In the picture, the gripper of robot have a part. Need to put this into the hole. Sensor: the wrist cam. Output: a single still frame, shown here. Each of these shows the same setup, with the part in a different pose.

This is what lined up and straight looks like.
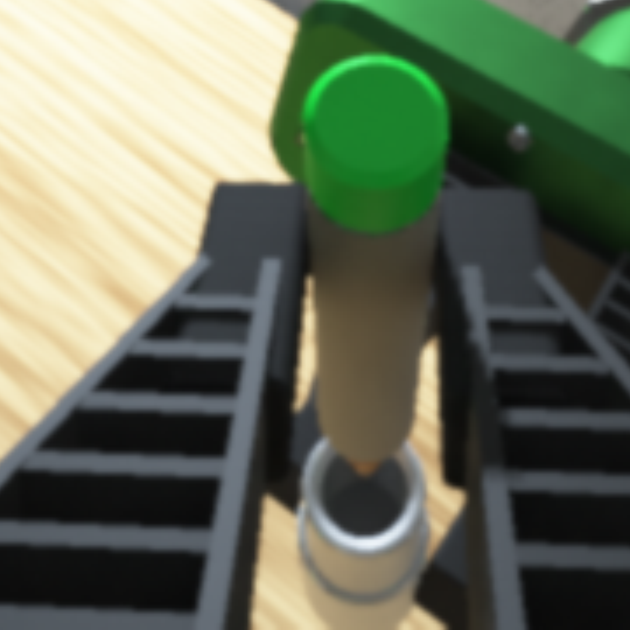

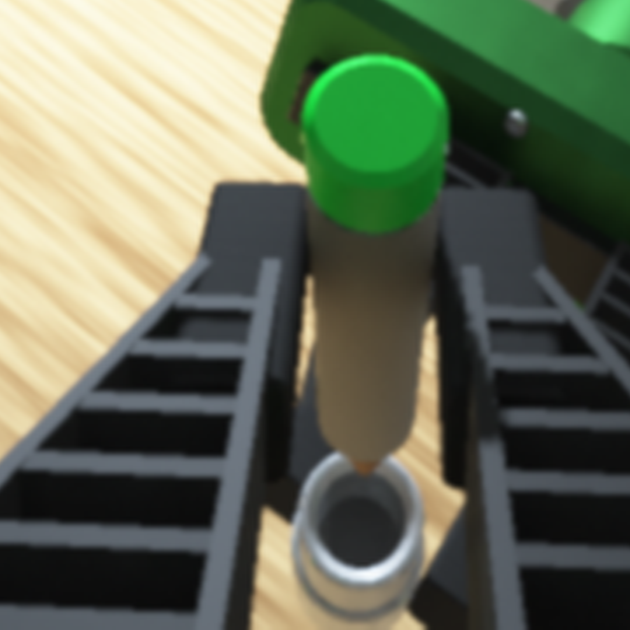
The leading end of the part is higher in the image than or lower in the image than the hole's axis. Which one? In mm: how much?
5 mm higher
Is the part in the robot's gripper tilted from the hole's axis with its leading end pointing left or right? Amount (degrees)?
1° right
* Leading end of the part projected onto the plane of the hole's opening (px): (364, 482)

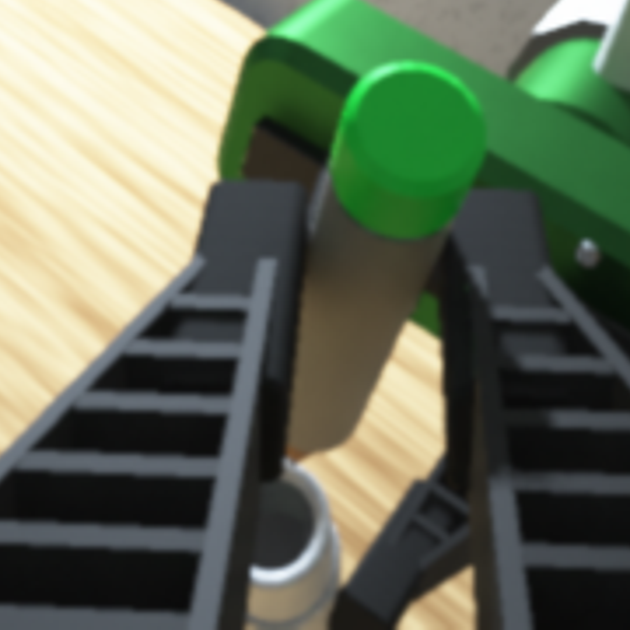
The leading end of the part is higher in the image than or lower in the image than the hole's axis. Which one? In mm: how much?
3 mm higher
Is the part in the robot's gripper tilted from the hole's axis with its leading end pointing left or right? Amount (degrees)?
8° left
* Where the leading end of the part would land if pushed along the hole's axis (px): (297, 504)
